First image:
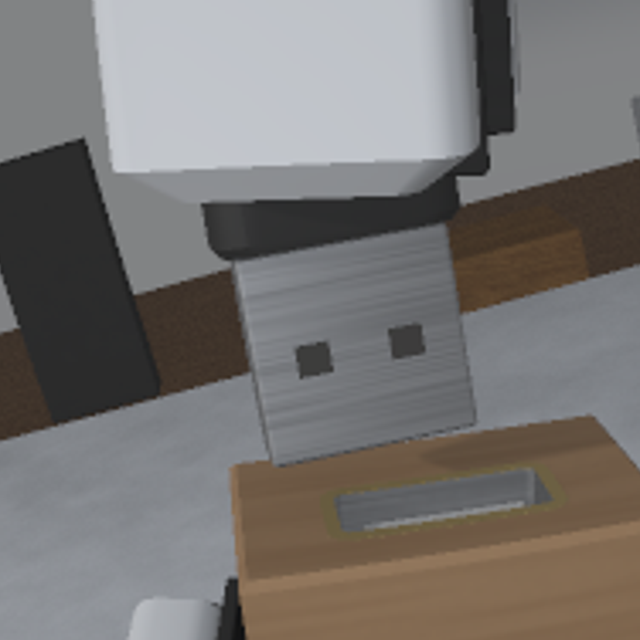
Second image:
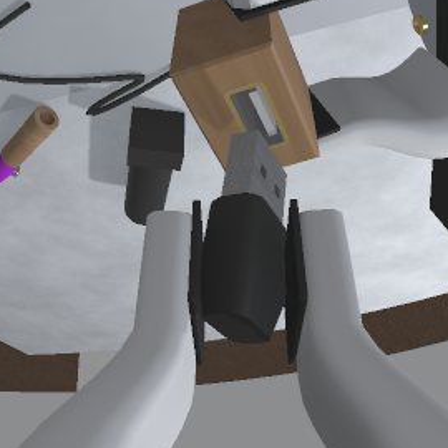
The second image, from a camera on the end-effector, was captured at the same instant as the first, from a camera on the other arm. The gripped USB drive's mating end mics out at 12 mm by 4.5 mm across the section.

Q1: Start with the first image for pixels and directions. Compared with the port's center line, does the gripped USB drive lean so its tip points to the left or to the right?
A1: Right
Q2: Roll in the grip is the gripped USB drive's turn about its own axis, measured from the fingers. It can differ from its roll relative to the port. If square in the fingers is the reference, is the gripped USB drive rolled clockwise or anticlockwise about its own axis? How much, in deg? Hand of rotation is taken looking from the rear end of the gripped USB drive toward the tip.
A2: Anticlockwise, 25°
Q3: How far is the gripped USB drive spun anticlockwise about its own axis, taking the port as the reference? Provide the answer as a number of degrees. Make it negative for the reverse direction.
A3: 4
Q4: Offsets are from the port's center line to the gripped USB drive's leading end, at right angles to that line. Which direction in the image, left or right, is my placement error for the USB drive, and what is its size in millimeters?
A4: Left, 3.9 mm
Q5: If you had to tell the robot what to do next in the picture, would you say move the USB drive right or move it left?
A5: I'd say move it right.
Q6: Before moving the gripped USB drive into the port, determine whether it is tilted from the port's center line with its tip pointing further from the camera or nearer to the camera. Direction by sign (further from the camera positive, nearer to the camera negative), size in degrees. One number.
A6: -9
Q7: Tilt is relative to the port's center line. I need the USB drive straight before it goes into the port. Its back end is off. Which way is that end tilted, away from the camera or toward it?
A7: Away from the camera.
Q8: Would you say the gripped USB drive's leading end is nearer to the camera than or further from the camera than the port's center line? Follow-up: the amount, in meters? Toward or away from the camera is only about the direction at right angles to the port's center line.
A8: Further, 0.0006 m
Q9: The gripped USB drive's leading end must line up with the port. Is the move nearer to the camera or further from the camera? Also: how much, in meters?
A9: Nearer, 0.0006 m
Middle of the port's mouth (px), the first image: [442, 499]
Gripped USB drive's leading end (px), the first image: [370, 439]
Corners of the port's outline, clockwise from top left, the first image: [332, 496], [532, 467], [555, 502], [342, 534]
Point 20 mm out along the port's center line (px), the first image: [418, 165]
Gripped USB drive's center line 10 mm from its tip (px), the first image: [341, 271]
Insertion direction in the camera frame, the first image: [0.06, 0.95, 0.30]
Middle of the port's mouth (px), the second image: [257, 119]
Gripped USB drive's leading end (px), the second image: [260, 154]
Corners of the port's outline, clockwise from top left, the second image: [228, 95], [259, 85], [285, 141], [256, 149]
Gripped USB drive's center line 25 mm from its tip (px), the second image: [241, 301]
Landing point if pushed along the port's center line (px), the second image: [259, 137]
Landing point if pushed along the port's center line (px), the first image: [376, 500]
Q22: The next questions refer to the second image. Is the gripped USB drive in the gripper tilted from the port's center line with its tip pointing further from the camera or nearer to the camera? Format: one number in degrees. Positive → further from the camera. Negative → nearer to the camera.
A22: -6
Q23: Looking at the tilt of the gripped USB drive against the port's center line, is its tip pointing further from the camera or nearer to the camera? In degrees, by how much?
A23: Nearer, 6°
